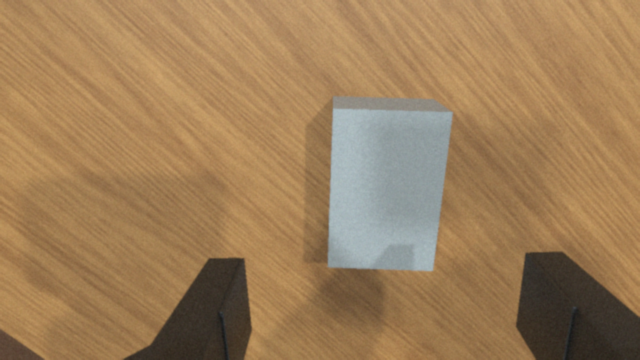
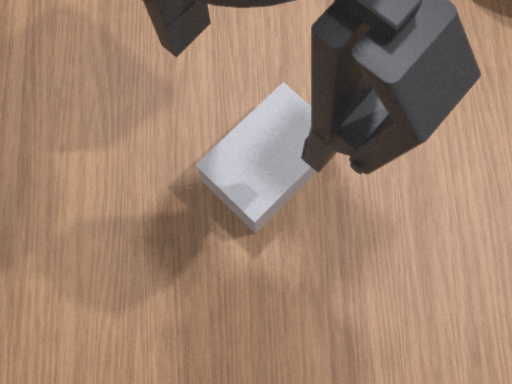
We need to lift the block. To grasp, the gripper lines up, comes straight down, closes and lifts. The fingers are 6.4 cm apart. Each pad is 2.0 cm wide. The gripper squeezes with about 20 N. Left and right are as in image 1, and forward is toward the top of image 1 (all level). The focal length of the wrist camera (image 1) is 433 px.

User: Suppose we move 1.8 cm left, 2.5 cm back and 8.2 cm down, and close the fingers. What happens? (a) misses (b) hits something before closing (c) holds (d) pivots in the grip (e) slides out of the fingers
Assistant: b

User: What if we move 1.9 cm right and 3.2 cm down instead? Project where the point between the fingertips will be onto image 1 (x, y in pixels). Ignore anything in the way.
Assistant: [435, 234]

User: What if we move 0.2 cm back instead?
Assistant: [382, 298]

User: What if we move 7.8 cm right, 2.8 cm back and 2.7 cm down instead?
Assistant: [618, 325]

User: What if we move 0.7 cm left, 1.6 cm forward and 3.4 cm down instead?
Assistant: [348, 180]
